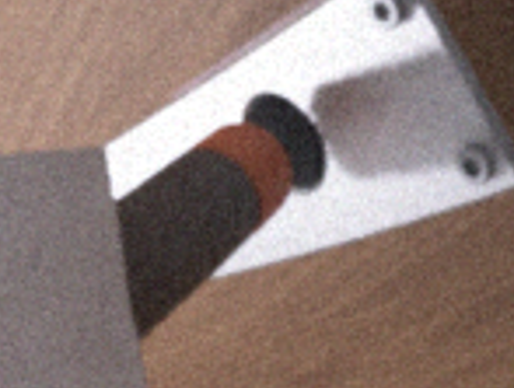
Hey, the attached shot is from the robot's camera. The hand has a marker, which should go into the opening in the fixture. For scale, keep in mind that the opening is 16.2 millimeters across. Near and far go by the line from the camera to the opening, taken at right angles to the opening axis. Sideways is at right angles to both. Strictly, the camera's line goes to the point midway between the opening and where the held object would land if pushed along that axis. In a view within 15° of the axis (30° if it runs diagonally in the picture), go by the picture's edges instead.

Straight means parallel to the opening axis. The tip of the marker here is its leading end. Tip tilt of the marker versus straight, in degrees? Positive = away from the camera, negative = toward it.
+20.4°
